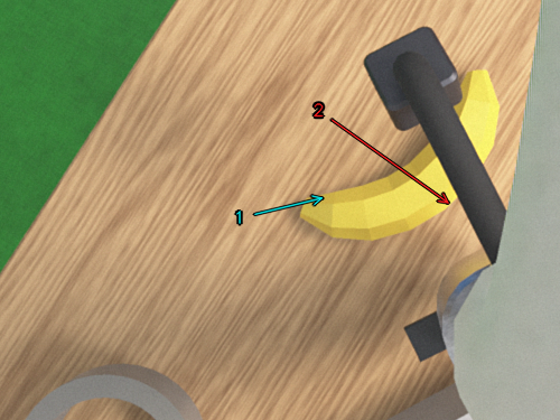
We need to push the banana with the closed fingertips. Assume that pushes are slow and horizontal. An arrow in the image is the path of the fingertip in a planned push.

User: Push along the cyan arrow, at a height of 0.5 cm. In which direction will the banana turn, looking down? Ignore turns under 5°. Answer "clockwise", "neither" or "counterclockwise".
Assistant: neither
